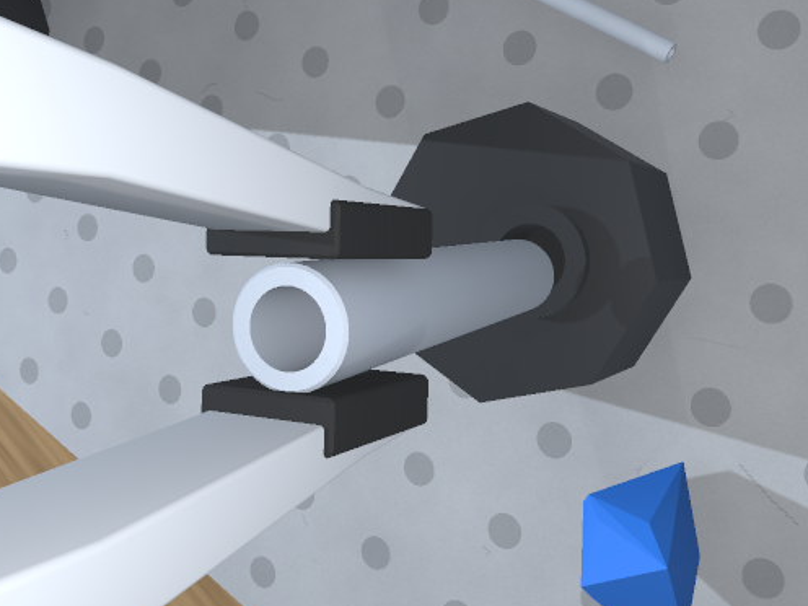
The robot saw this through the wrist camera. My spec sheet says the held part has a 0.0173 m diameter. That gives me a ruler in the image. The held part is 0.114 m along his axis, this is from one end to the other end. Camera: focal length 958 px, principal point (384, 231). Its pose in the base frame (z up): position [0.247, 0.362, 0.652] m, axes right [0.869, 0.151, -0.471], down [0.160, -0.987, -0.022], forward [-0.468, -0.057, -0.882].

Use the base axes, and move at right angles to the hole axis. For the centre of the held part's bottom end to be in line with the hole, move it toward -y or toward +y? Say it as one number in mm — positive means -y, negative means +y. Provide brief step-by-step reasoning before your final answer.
Move toward the bottom of the picture ≈ -3.6 mm, along [0.21, -0.98, 0.00]
Move further from the camera ≈ 0.3 mm, along [-0.98, -0.21, 0.00]
y: -3.6 × -0.98 + 0.3 × -0.21 = 3.5 mm
=> -3.5

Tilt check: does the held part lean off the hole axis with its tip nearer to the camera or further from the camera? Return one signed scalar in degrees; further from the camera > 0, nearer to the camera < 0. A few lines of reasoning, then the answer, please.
Tip at (518, 275)
50 mm back along its center line: (449, 291)
If it were straight, that would be at (428, 280)
The difference has a component of 20.0 px nearer to the camera
At about 4.71 px/mm, that's 20.0 / 4.71 = 4.2 mm
Its back end leans asin(4.2 / 50) = 5° that way, so its tip points further from the camera
=> 5

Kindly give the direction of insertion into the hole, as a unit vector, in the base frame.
[0.00, 0.00, -1.00]

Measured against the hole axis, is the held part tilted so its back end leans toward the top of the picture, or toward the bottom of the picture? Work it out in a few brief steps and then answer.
Tip at (518, 275)
50 mm back along its center line: (449, 291)
If it were straight, that would be at (428, 280)
The difference has a component of 11.7 px toward the bottom of the picture
At about 5.19 px/mm, that's 11.7 / 5.19 = 2.3 mm
Its back end leans asin(2.3 / 50) = 3° that way, so its tip points toward the top of the picture
=> Down

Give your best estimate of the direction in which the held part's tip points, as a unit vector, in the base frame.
[-0.09, 0.03, -1.00]

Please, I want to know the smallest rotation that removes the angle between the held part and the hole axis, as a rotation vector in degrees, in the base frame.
[-2, -5, 0]
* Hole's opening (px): (529, 260)
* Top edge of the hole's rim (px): (527, 223)
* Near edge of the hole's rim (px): (565, 259)
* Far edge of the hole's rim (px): (494, 261)
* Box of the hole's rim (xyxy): [494, 223, 565, 297]
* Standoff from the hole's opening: 9.1 mm
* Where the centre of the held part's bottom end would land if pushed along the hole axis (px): (531, 274)
